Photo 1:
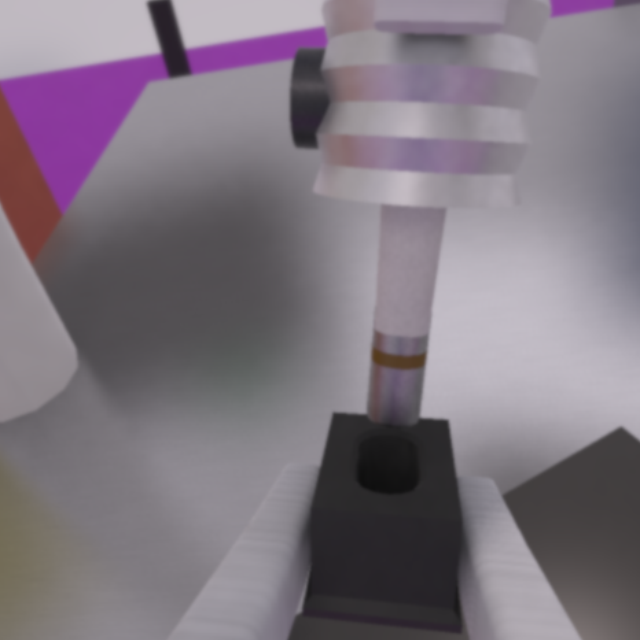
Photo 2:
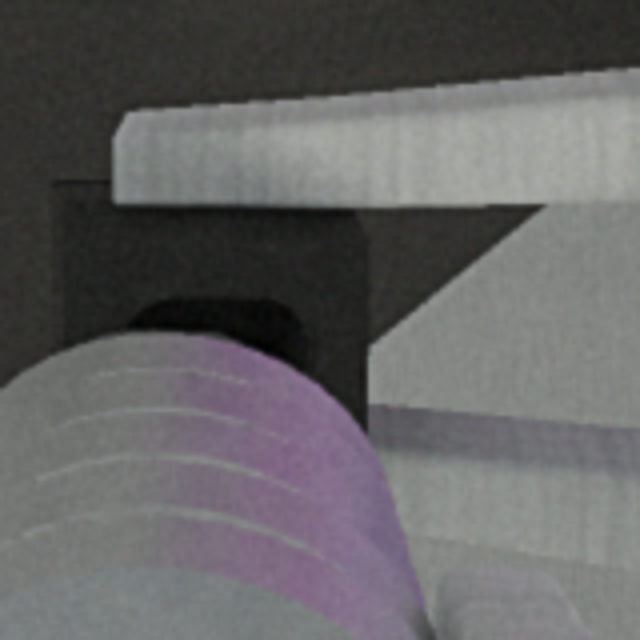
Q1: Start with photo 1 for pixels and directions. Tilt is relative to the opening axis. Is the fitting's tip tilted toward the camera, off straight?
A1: Yes.
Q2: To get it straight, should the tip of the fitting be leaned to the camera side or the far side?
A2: Lean it 3° to the far side.
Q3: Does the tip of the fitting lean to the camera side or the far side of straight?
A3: It leans to the camera side, by 3°.
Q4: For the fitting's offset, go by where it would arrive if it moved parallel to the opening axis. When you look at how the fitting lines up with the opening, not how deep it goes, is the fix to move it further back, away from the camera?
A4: No
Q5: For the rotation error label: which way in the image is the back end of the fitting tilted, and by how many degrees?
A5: Right, 3°
